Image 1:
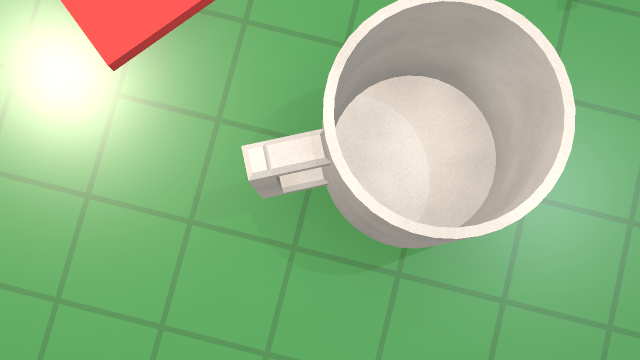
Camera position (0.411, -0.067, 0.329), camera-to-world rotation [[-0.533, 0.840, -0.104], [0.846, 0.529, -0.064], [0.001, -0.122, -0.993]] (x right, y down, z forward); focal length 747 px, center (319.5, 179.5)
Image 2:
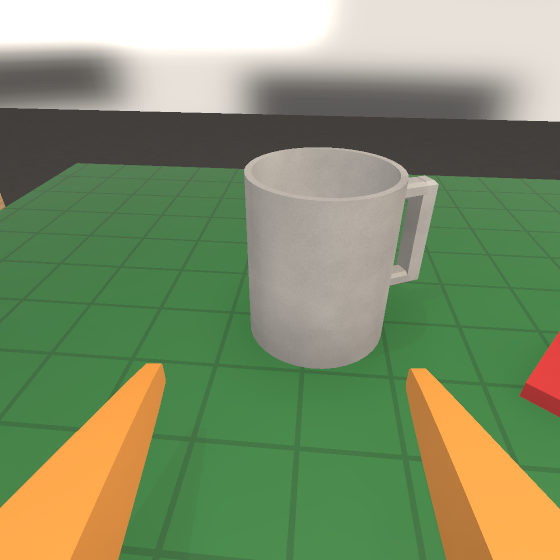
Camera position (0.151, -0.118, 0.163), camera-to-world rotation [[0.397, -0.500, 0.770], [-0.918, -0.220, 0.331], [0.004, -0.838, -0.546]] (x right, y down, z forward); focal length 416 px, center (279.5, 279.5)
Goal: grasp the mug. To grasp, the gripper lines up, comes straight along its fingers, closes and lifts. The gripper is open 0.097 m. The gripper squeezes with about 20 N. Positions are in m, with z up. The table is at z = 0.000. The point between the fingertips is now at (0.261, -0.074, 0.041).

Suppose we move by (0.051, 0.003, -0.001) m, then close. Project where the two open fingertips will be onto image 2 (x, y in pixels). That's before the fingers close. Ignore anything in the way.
(222, 303) and (417, 307)

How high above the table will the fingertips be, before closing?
0.040 m

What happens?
A finger catches its edge, and pushes it aside.

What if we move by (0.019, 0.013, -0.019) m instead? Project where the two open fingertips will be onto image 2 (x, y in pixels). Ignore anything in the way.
(171, 365) and (379, 369)

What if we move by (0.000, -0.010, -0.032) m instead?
(193, 431) and (417, 435)

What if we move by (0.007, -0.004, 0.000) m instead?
(182, 362) and (420, 366)
